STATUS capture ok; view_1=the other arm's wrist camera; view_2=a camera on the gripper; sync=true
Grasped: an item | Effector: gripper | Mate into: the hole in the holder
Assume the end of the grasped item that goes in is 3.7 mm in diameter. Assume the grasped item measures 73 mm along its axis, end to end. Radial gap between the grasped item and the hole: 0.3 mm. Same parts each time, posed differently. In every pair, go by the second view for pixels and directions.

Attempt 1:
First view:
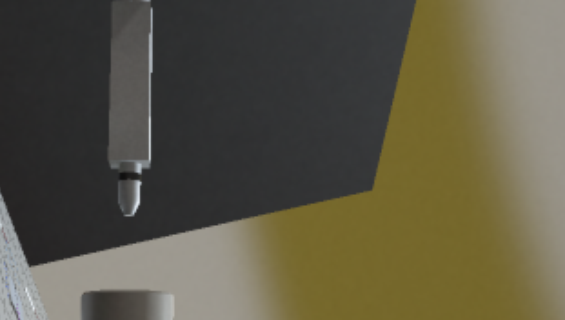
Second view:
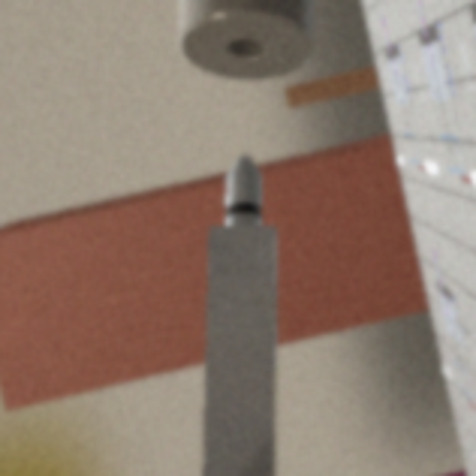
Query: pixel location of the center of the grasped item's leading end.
x=245, y=158

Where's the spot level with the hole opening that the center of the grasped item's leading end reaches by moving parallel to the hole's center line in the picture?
x=247, y=49

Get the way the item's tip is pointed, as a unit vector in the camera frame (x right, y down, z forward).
[-0.01, -0.95, 0.31]

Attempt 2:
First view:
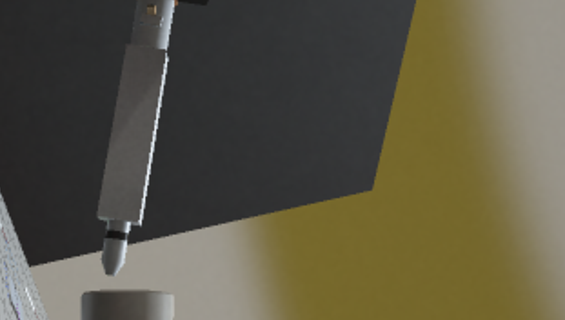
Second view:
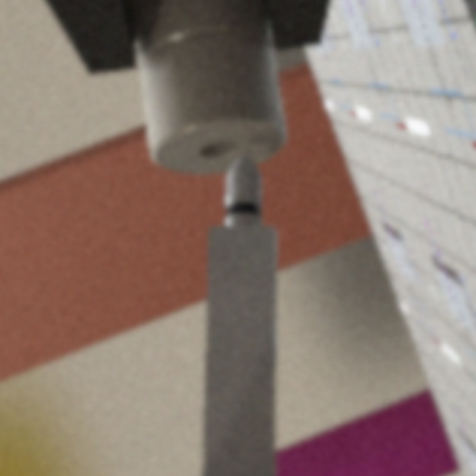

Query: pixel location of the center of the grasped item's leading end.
x=245, y=158

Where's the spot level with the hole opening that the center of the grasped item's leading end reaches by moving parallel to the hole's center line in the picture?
x=241, y=135

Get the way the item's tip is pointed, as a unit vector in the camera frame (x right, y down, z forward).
[-0.01, -0.95, 0.31]

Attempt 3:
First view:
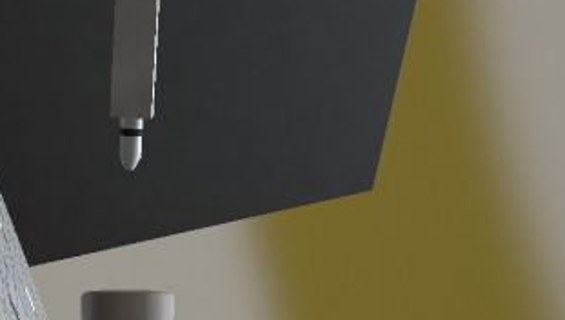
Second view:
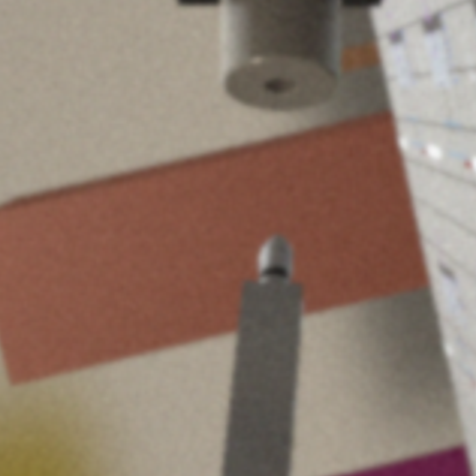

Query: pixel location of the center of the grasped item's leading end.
x=278, y=238

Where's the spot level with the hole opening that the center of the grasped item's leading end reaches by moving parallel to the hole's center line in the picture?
x=279, y=81

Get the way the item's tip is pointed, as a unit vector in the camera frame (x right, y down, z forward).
[0.04, -0.79, 0.61]

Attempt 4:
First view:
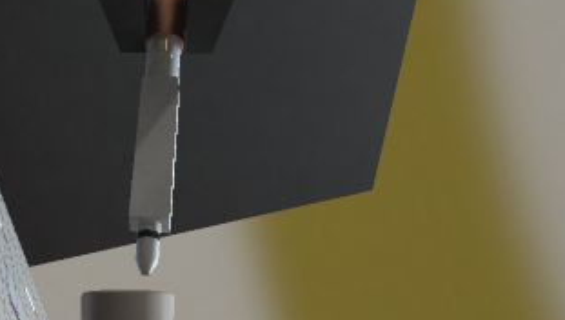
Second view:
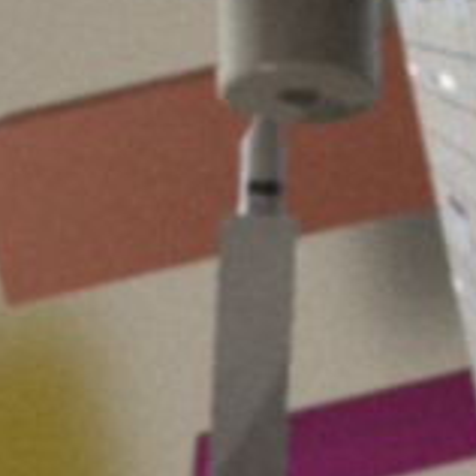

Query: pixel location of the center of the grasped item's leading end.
x=265, y=117

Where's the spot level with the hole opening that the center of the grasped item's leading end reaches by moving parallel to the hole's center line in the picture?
x=265, y=87

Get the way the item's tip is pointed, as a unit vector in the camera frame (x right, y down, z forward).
[0.05, -1.00, -0.07]

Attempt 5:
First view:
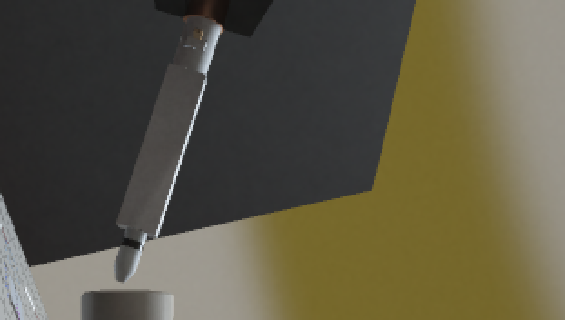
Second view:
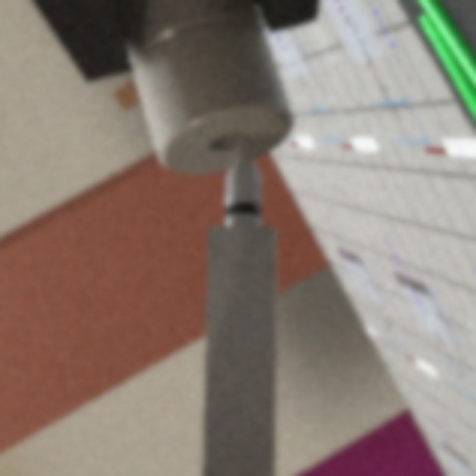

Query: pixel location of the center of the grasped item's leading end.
x=245, y=158

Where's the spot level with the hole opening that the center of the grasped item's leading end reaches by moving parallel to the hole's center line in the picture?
x=240, y=142

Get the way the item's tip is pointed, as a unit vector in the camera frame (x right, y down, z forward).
[-0.01, -0.95, 0.31]

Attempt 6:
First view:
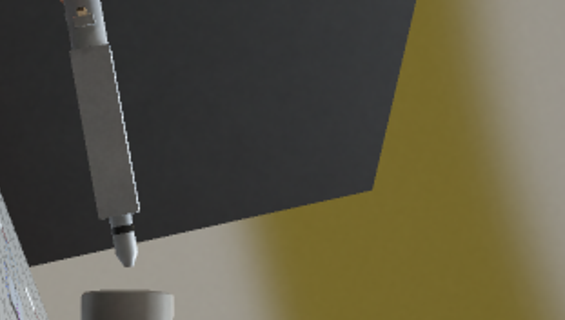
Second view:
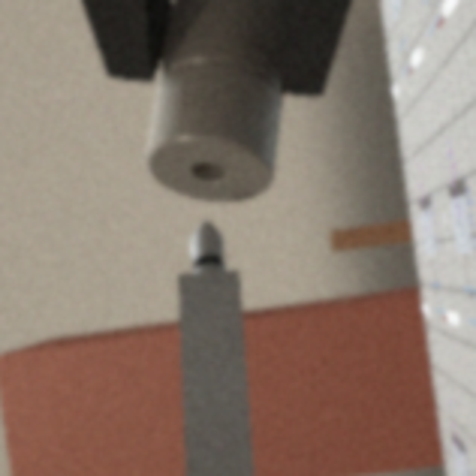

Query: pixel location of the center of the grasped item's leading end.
x=206, y=224

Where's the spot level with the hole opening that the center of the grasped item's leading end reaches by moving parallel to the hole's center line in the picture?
x=211, y=189

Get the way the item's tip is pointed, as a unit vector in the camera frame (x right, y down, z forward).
[-0.11, -0.82, 0.56]
